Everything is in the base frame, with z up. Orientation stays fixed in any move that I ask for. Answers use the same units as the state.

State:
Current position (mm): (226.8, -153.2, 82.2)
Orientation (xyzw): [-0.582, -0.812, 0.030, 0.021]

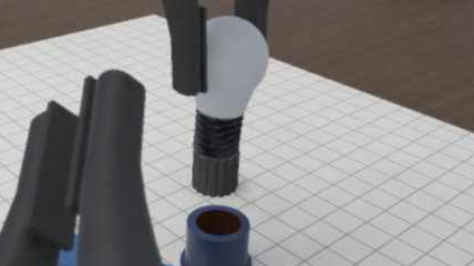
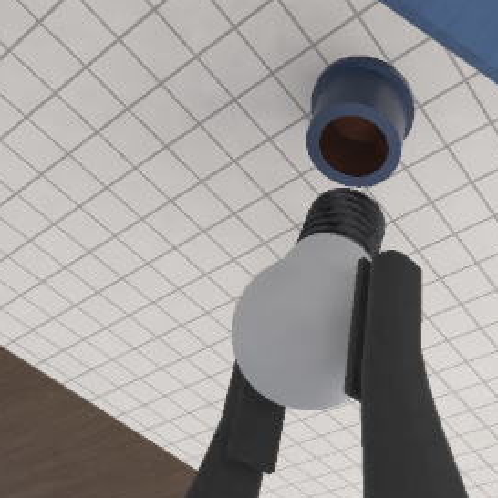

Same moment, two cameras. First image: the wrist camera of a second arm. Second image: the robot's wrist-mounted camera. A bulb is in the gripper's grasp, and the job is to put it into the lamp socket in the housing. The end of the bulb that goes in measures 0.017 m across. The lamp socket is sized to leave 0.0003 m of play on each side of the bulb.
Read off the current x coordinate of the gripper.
226.8
